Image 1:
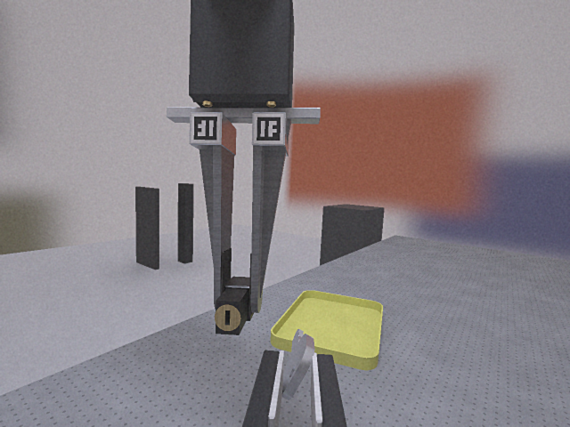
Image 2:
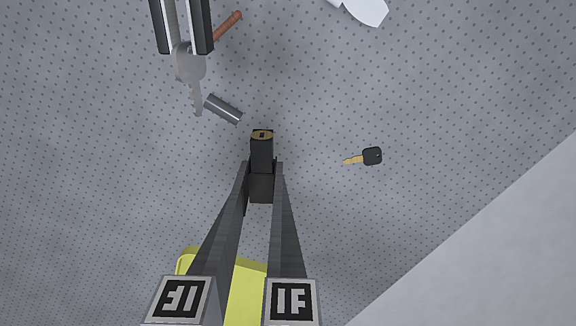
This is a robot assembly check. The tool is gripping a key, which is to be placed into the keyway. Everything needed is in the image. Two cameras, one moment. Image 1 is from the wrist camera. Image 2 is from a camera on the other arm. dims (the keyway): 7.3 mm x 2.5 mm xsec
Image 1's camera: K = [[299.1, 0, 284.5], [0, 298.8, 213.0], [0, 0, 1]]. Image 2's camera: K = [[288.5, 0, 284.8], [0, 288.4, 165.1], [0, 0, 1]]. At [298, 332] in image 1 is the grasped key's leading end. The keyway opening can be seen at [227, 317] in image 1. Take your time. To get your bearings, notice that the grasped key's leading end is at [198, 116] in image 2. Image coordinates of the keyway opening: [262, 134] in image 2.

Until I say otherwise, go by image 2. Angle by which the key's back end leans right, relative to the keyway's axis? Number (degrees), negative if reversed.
-0.9
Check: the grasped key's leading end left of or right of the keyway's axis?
left
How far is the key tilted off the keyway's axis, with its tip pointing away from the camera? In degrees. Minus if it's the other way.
2.2
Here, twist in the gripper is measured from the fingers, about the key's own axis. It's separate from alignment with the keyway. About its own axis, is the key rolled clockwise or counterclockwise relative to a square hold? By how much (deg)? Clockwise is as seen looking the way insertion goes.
26.6 degrees clockwise
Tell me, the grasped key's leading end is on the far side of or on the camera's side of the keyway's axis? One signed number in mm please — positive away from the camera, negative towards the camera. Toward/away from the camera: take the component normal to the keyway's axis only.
8
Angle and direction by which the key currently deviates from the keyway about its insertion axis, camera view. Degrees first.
27.3° clockwise
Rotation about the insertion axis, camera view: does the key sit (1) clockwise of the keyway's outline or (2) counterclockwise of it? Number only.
1
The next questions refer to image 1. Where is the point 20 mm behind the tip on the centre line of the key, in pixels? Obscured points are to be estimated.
[297, 353]
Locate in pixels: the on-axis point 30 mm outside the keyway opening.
[207, 348]
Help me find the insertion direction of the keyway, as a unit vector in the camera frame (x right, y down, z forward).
[0.07, -0.04, 1.00]
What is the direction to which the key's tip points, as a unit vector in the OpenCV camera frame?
[0.06, 0.00, 1.00]
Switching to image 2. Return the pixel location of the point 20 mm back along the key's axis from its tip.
[192, 79]
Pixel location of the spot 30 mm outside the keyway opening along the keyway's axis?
[261, 80]
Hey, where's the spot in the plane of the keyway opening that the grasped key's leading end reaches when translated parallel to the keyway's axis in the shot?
[200, 132]
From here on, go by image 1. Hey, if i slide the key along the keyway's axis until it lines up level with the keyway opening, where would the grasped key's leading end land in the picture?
[299, 323]
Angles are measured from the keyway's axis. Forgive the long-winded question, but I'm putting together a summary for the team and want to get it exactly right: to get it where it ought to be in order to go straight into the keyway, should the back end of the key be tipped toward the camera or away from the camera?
Away
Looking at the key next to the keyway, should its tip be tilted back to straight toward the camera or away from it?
Its tip should be tilted back toward the camera.
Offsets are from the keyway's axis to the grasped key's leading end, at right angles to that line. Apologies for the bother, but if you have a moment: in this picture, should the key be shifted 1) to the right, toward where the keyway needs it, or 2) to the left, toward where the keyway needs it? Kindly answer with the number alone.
2
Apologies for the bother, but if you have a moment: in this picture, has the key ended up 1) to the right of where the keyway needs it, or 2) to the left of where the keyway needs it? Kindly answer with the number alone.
1
